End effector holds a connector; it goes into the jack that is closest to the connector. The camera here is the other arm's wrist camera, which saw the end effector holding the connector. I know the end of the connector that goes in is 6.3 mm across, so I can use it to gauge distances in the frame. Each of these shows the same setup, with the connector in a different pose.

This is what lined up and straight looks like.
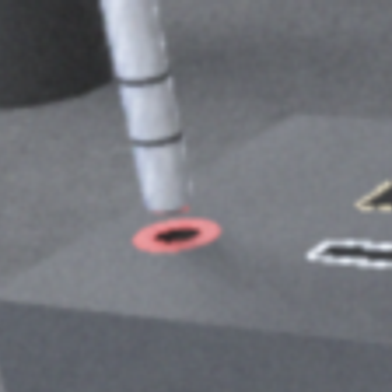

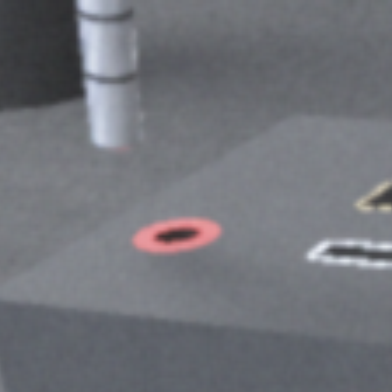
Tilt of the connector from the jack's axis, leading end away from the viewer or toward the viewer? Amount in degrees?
Away, 8 degrees

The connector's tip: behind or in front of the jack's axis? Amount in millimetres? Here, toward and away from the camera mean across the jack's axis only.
Behind, 2 mm
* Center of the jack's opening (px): (177, 235)

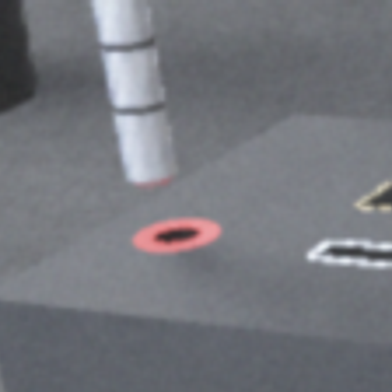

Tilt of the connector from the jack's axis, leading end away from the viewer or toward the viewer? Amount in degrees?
Toward, 2 degrees

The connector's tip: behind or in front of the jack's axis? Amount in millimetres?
In front, 2 mm
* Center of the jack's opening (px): (177, 235)

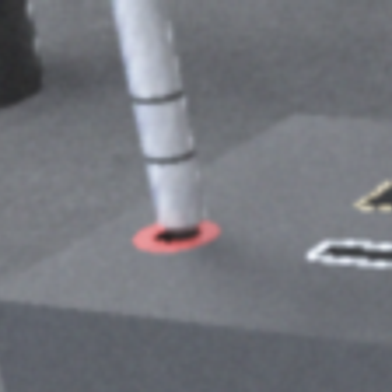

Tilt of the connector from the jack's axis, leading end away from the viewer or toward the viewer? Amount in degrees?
0 degrees

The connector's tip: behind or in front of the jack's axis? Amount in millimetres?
Behind, 1 mm
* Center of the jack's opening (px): (177, 235)

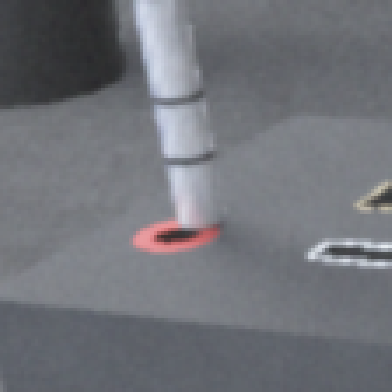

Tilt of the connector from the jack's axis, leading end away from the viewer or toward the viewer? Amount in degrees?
0 degrees

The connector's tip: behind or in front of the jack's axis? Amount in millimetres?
Behind, 2 mm
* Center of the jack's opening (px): (177, 235)
